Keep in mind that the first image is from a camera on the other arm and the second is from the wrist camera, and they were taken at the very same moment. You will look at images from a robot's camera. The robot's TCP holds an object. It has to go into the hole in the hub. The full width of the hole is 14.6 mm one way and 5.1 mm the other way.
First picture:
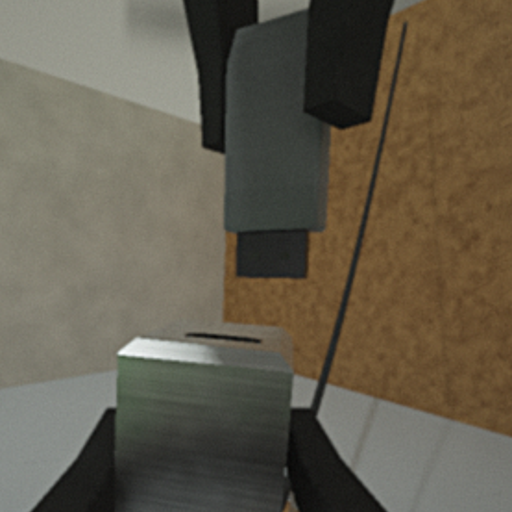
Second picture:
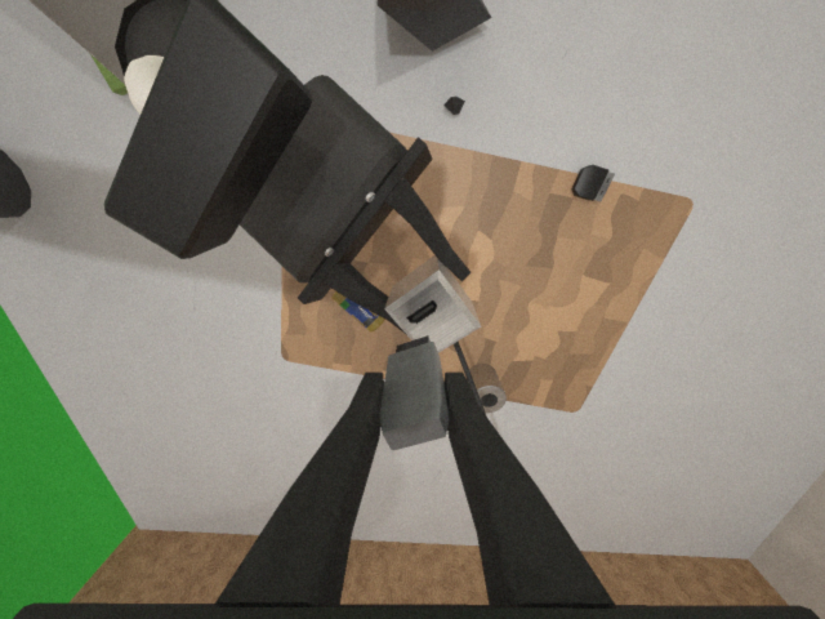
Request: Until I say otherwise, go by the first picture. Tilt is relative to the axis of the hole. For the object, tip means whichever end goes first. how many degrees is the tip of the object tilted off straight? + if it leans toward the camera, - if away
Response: +2°
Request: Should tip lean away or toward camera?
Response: away
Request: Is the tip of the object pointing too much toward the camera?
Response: Yes
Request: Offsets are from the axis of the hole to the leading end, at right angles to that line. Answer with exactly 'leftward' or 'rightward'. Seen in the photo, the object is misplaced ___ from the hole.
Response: rightward
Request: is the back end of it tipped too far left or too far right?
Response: left
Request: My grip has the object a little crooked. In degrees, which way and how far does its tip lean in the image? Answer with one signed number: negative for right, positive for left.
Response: -2°
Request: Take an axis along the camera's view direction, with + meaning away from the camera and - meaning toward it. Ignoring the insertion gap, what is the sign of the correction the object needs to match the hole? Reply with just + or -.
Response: -
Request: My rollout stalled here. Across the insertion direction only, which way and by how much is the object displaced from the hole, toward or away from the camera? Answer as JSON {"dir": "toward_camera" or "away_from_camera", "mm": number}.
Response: {"dir": "away_from_camera", "mm": 4}
